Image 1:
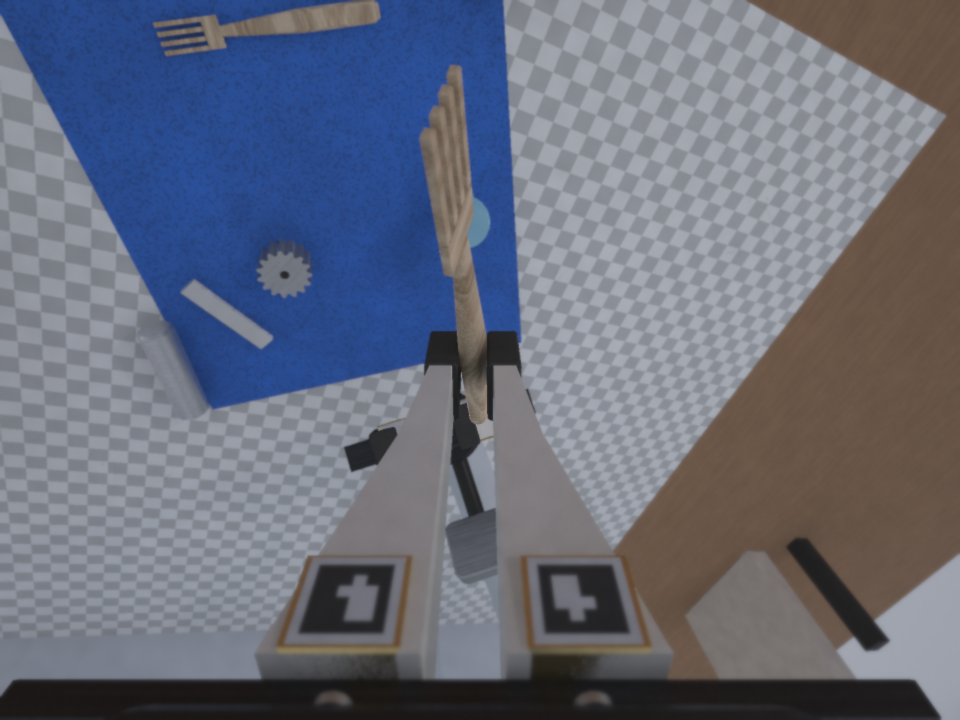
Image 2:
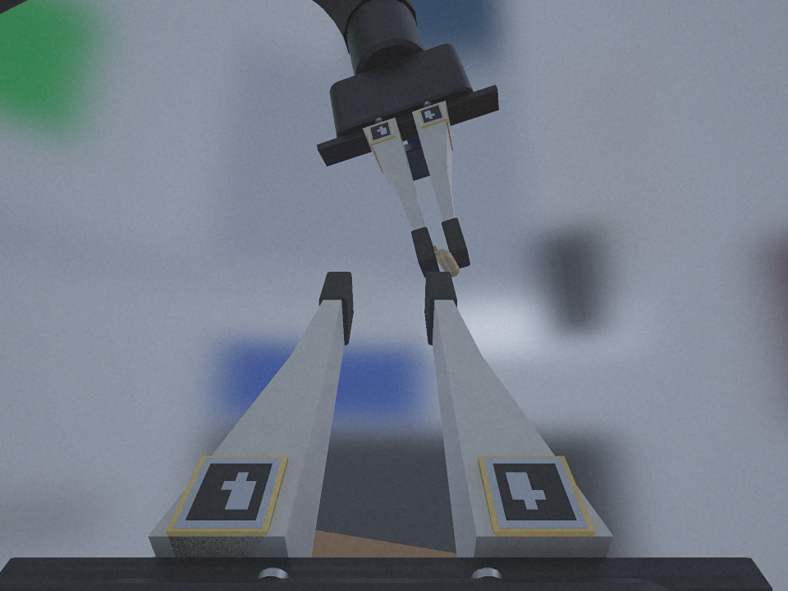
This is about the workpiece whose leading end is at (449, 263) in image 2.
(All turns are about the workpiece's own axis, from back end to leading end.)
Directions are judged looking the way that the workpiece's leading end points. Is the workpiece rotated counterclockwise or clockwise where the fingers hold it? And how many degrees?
clockwise, 14°
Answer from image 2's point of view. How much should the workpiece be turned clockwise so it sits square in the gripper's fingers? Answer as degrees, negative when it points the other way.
14
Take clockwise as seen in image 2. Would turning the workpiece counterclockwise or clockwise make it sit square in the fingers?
clockwise
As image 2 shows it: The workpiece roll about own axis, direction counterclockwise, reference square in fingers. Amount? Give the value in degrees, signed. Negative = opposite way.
14
